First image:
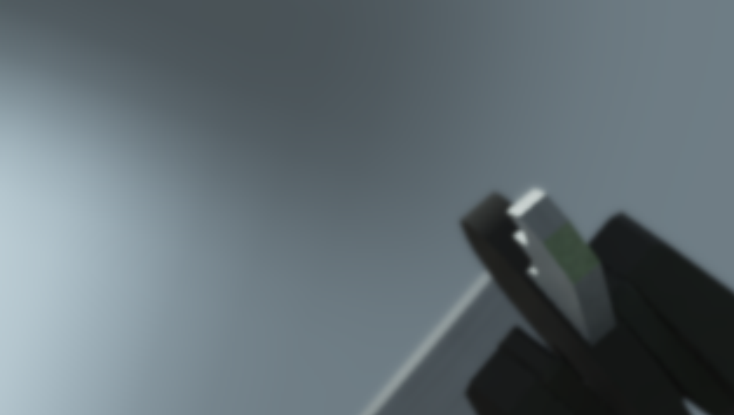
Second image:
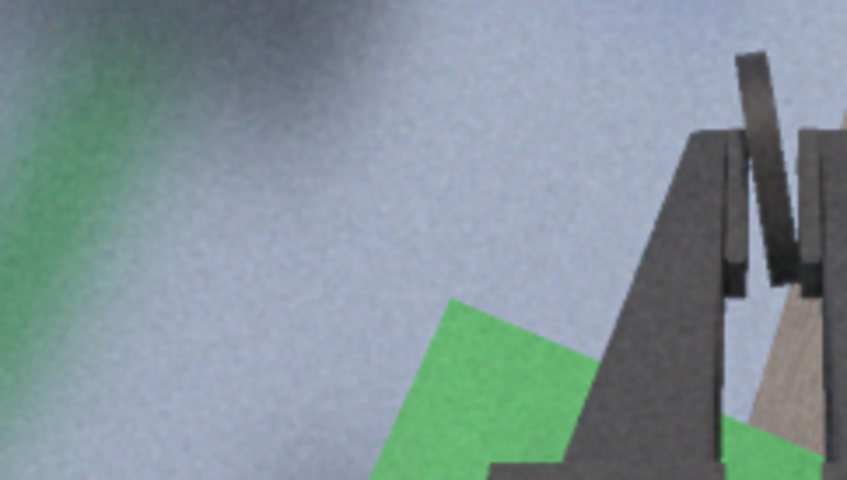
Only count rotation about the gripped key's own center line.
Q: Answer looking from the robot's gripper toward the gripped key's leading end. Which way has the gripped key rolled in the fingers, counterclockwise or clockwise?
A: counterclockwise
